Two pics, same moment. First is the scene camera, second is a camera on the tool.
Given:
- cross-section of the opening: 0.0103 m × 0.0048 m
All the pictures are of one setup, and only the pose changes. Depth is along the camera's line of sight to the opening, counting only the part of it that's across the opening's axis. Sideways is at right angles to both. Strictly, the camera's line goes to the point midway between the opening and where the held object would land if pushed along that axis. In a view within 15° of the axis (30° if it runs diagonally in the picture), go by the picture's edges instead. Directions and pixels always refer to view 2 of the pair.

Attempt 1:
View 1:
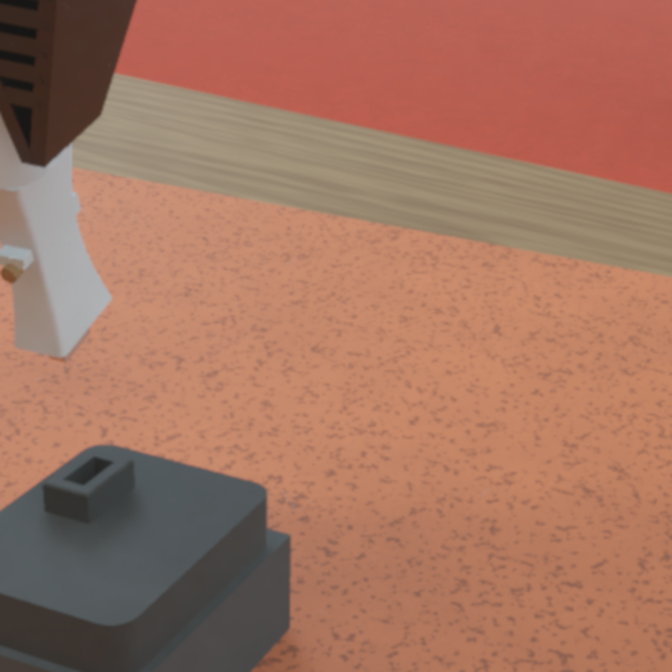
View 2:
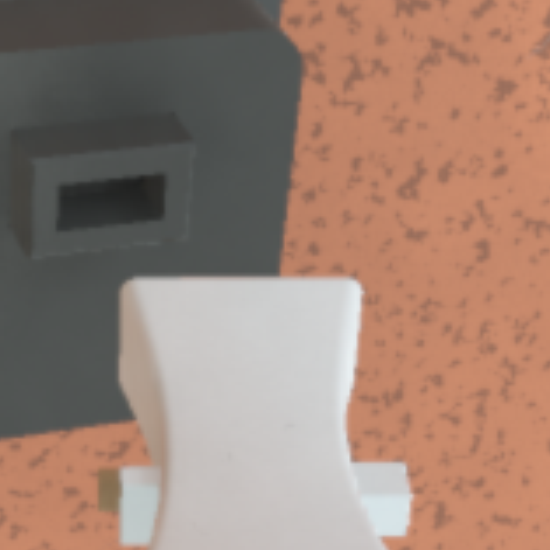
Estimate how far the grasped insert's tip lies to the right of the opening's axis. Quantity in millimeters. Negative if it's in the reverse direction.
+4.5
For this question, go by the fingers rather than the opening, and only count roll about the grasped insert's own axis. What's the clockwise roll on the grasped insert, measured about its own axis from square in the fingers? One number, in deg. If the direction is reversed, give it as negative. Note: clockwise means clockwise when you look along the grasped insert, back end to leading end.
-4
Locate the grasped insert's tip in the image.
(234, 294)

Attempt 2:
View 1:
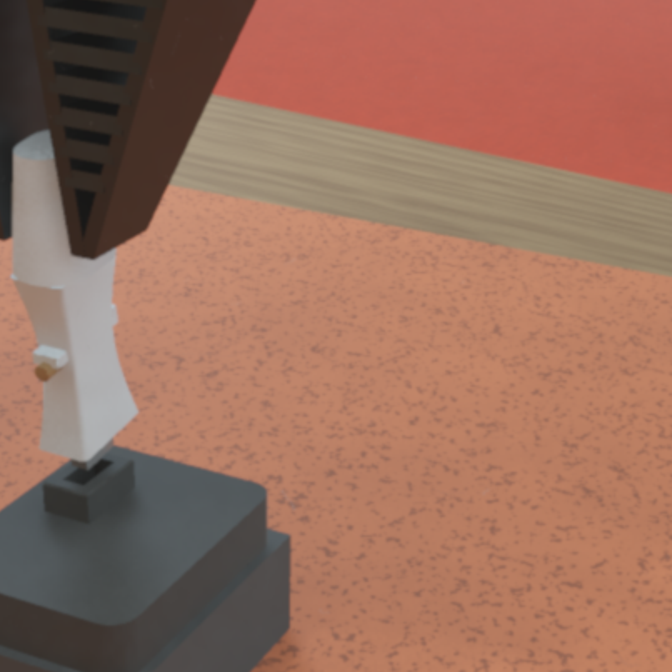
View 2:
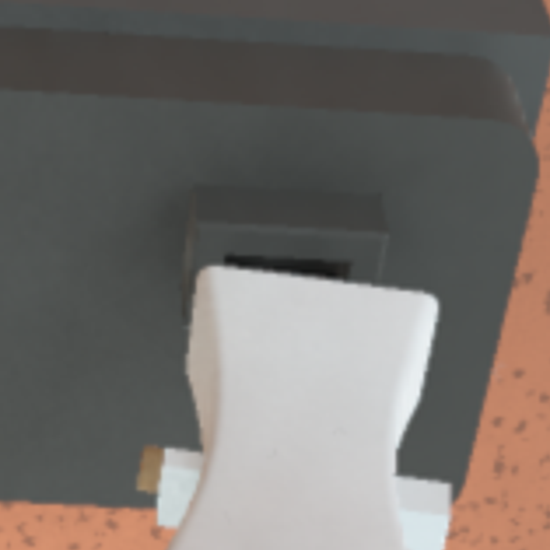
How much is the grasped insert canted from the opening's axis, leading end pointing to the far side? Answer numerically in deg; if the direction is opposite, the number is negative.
+1
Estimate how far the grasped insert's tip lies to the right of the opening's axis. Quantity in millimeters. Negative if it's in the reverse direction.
+2.2
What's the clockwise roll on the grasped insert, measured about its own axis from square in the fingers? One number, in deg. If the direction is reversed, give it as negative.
0
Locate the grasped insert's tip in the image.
(313, 295)

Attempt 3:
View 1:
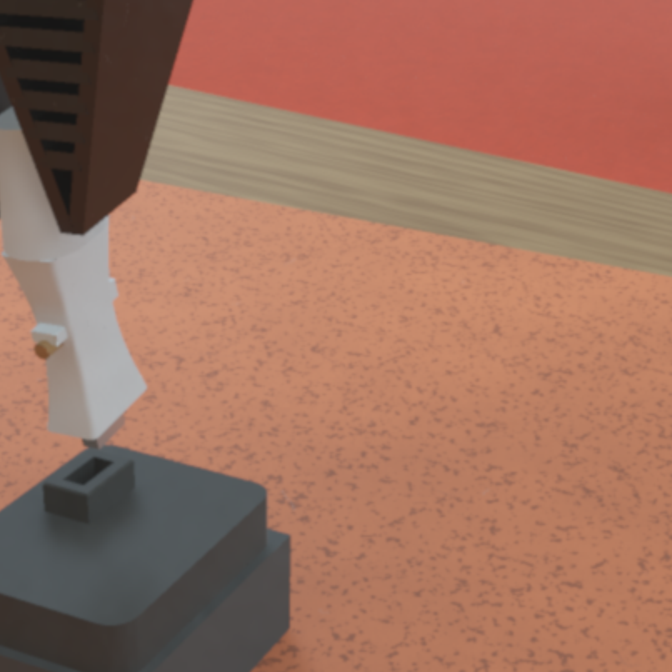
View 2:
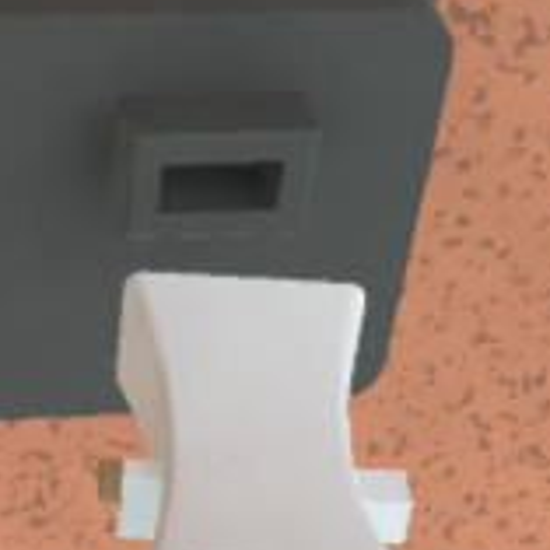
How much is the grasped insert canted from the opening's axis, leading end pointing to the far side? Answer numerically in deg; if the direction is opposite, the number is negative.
+7
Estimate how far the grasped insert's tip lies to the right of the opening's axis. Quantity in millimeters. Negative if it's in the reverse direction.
-1.8
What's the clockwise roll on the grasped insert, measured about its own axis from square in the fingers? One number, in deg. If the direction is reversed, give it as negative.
0
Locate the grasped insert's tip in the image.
(234, 294)

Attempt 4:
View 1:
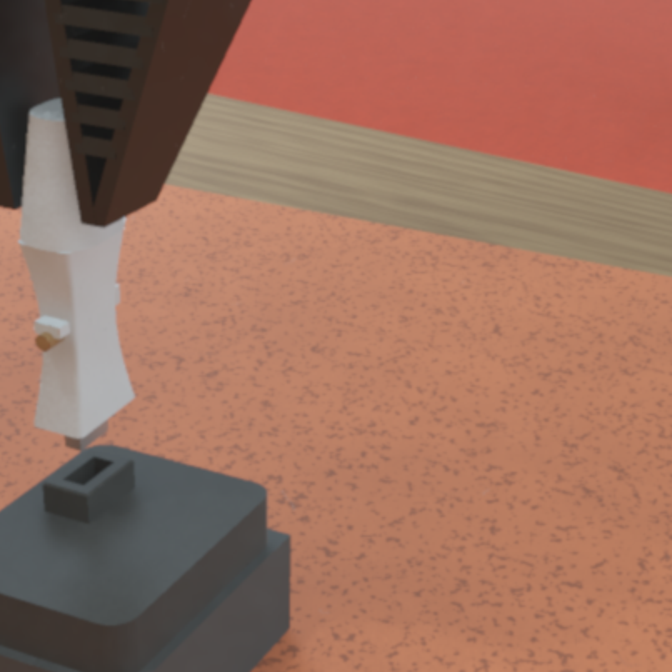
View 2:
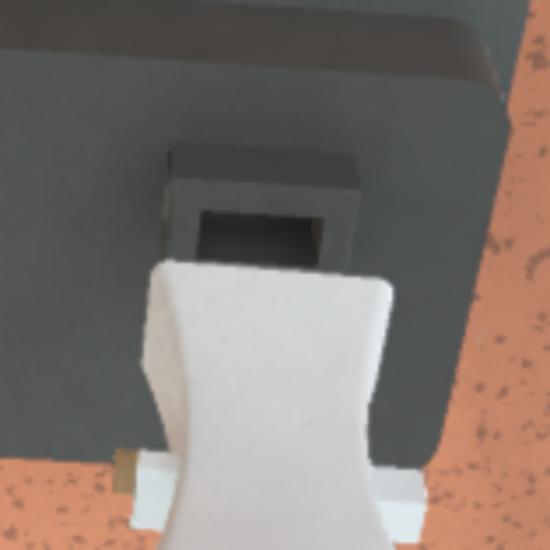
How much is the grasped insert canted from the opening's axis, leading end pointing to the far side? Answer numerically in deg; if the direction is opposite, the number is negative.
0
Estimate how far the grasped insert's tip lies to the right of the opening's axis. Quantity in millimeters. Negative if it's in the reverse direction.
0.0
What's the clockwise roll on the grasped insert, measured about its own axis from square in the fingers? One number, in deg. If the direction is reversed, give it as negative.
0
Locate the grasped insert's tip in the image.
(264, 284)

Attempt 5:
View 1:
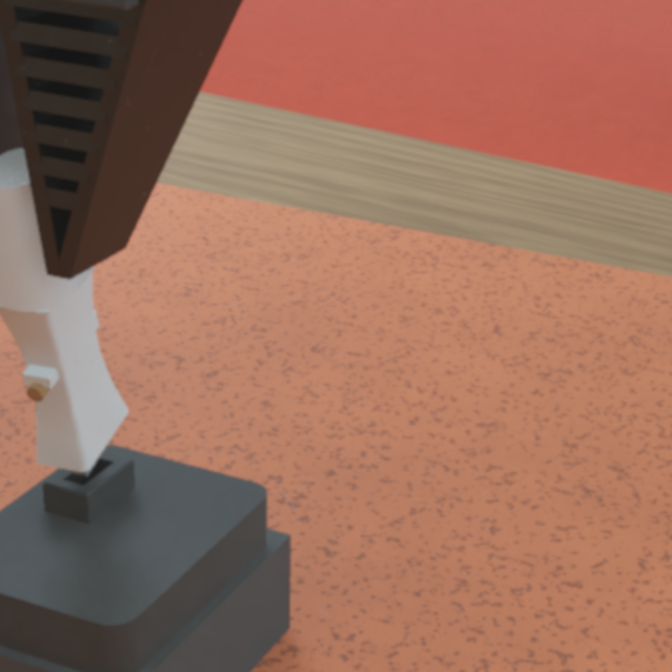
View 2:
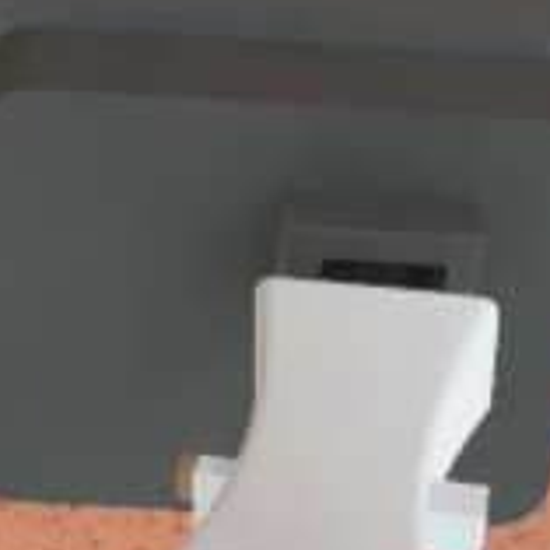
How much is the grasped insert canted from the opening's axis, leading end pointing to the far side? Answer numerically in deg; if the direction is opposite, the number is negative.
+4
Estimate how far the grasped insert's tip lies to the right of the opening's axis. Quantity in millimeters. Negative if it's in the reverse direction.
0.0
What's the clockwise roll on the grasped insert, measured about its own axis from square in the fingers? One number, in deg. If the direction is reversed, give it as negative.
-7
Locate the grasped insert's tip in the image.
(384, 305)

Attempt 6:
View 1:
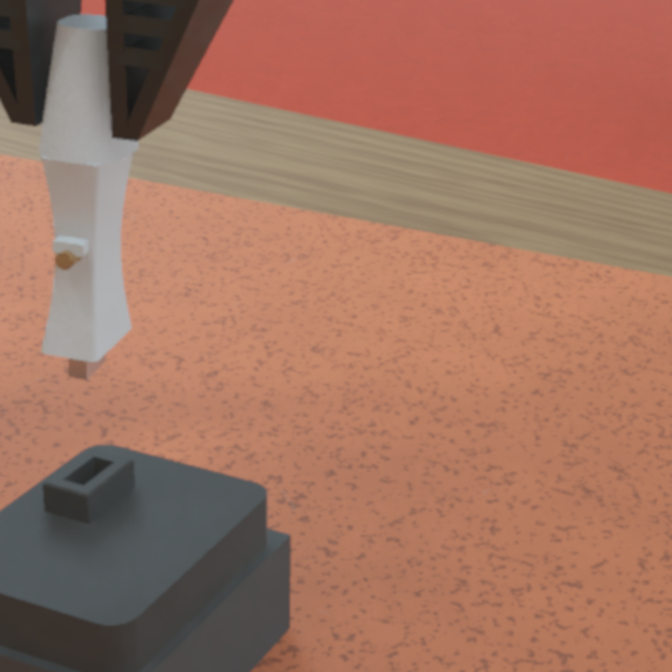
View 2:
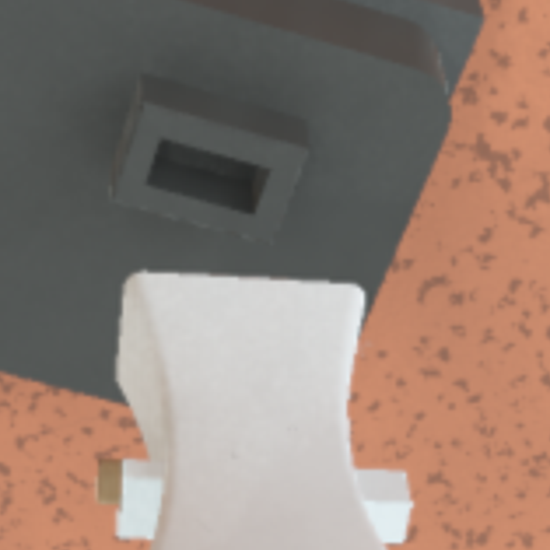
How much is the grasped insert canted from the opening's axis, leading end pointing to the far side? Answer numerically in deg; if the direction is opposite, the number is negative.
-3
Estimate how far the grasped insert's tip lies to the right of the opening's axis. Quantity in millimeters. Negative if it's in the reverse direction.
+2.0
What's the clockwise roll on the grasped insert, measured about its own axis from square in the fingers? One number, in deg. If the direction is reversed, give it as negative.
0
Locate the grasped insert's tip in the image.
(234, 294)
